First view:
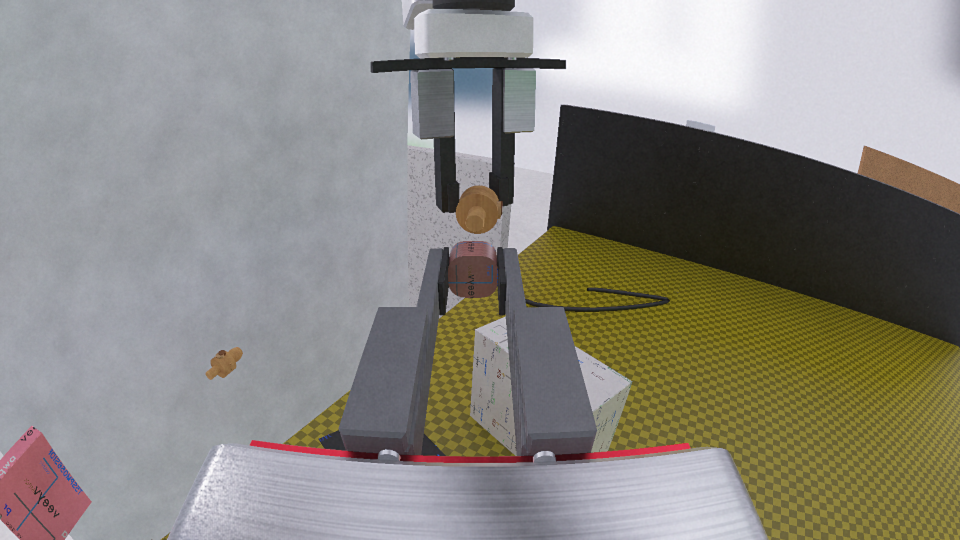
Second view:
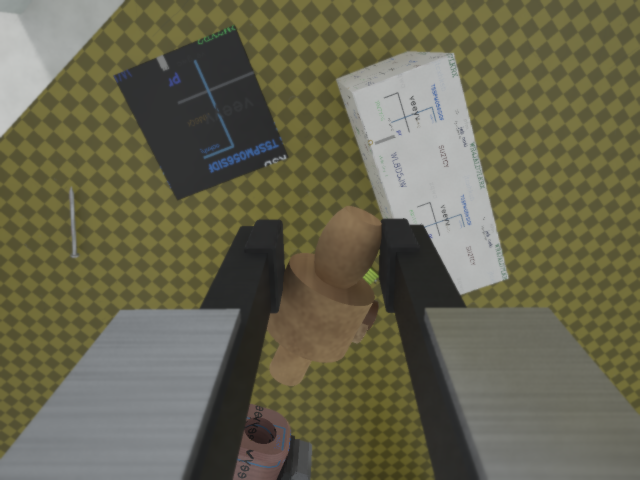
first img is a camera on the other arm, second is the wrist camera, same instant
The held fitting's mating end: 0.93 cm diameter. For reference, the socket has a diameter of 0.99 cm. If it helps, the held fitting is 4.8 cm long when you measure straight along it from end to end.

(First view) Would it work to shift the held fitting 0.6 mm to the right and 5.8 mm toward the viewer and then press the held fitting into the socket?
Not yet. That move goes the wrong way. Tilt the held fitting's tail end 4 degrees to the left, pivoting on its tip. Move the held fitting 0.6 mm to the right and 5.8 mm away from the viewer. Then push it straight in.
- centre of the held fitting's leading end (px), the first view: (474,223)
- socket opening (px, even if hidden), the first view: (475,258)
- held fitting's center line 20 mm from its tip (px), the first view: (477,210)
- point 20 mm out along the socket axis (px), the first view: (475,239)
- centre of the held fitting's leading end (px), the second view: (285,373)
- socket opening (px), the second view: (260,430)
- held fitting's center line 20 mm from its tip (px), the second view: (315,312)
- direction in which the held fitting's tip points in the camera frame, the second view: [-0.40, 0.85, 0.33]
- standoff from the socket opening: 26.6 mm
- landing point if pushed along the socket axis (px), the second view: (256,445)
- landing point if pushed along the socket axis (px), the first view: (474,246)
